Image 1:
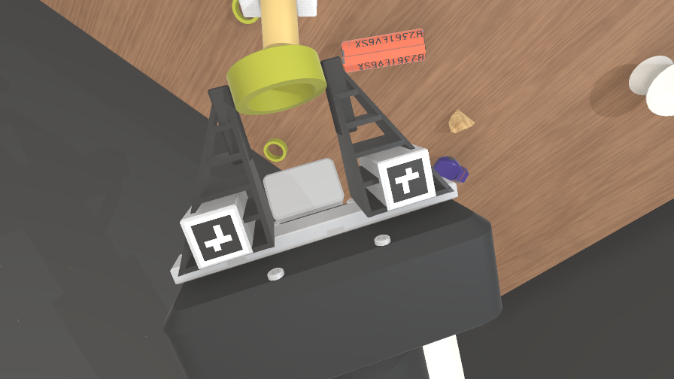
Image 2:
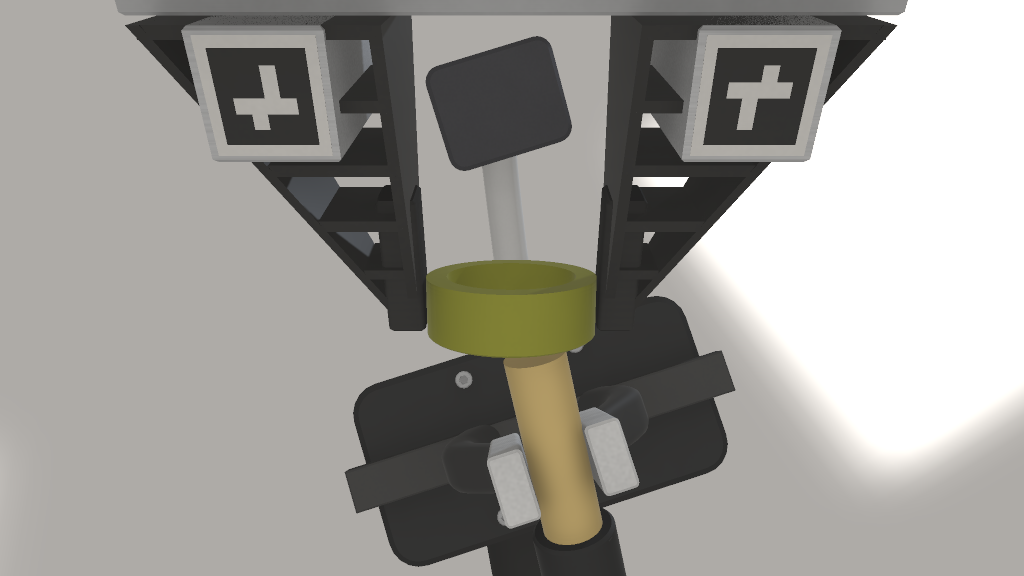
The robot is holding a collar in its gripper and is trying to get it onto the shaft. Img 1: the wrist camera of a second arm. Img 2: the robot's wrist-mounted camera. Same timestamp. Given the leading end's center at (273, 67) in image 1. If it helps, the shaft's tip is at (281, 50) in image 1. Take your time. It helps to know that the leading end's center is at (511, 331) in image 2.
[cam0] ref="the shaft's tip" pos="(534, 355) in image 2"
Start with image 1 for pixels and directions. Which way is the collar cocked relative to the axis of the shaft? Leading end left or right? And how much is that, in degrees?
Left, 13°

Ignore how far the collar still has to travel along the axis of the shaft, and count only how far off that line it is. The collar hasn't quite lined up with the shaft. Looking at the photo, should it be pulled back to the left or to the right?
It should be pulled back to the right.

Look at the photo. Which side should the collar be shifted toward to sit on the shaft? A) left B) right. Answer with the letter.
B
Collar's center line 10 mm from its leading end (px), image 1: (282, 97)
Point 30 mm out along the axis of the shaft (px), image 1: (288, 144)
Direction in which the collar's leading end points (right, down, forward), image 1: [-0.29, -0.96, 0.01]
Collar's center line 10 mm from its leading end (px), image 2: (511, 276)
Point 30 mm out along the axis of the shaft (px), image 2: (497, 191)
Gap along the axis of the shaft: 5.3 mm
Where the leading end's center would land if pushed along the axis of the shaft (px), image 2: (517, 358)
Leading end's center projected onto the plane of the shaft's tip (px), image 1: (272, 51)

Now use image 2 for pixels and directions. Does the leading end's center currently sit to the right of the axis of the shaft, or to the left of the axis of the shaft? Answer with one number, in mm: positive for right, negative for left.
-3.0
